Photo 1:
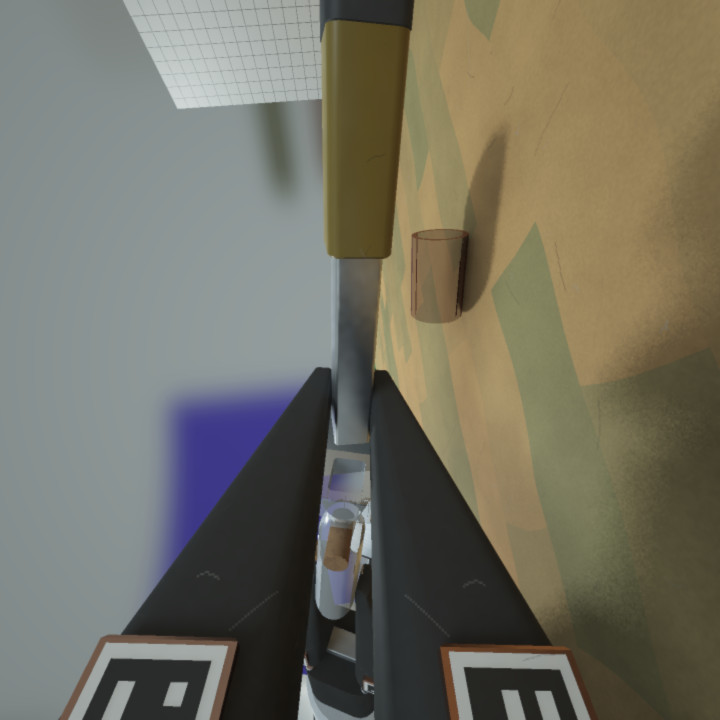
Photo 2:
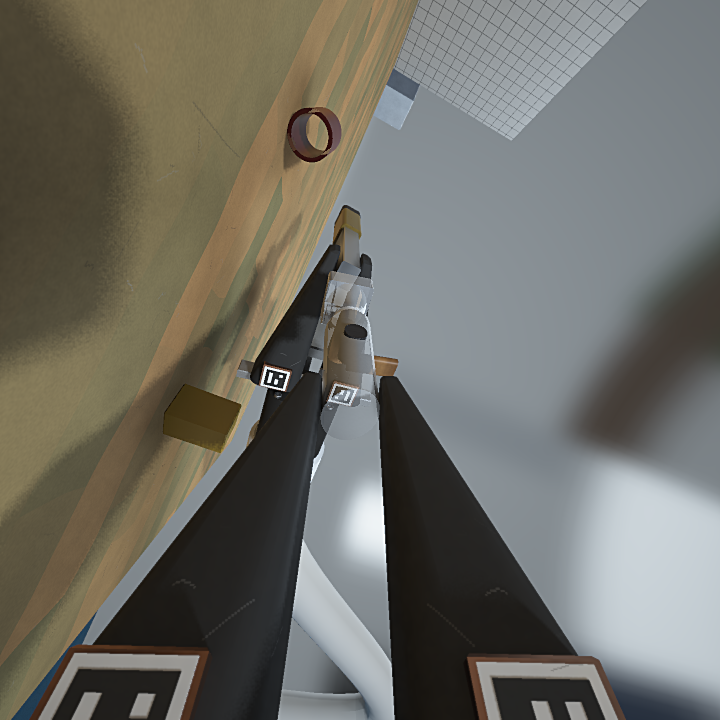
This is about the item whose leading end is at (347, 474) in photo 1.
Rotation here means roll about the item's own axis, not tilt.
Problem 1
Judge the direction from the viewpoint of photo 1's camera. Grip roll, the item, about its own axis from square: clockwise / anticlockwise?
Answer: anticlockwise

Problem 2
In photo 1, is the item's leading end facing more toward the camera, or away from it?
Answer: toward

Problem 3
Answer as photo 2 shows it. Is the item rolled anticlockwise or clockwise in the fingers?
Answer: clockwise

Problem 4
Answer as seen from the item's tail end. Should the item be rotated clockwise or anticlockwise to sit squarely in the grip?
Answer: anticlockwise

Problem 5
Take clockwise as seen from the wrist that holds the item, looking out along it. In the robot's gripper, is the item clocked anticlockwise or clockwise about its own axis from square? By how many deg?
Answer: clockwise, 12°
